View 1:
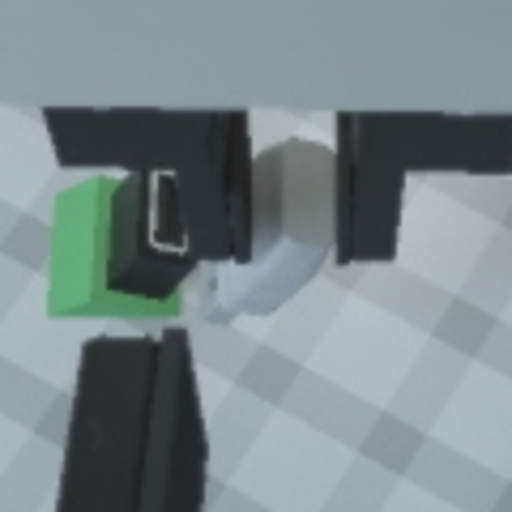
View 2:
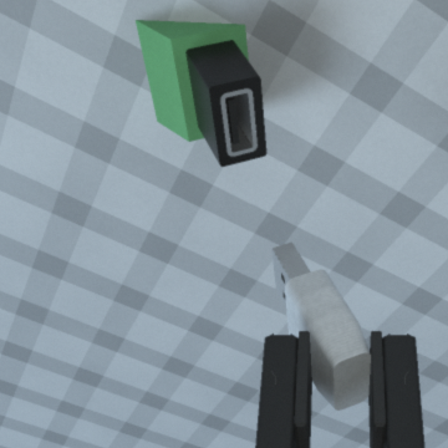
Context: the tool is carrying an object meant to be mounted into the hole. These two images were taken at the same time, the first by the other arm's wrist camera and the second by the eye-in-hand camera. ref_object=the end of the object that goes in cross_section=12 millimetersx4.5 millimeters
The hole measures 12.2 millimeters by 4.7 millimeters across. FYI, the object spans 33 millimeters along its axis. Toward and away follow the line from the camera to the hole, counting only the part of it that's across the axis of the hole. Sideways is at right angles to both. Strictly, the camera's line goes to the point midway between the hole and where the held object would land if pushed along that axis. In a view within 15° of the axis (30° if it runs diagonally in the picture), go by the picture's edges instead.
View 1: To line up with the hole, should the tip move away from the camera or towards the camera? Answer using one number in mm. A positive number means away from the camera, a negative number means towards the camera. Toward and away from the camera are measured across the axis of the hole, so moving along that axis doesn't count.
17
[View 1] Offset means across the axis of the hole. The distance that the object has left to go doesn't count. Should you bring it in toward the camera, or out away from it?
Out away from it
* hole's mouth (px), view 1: [170, 210]
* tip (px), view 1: [213, 285]
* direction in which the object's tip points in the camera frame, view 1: [-0.48, 0.29, 0.83]
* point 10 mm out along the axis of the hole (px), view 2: [257, 151]
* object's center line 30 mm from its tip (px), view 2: [345, 371]
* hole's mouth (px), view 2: [239, 123]
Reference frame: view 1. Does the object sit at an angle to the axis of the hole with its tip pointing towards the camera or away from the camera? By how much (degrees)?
0 degrees
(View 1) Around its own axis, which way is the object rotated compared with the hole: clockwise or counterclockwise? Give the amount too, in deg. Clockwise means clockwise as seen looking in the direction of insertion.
counterclockwise, 1 degree
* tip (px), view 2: [283, 266]
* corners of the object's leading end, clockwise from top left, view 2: [271, 247], [292, 240], [295, 283], [275, 289]
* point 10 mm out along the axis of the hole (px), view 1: [192, 184]
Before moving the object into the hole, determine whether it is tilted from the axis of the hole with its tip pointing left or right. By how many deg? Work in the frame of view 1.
0 degrees
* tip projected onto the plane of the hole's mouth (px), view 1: [165, 333]
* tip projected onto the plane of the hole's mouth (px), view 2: [249, 207]
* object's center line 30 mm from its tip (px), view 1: [300, 201]
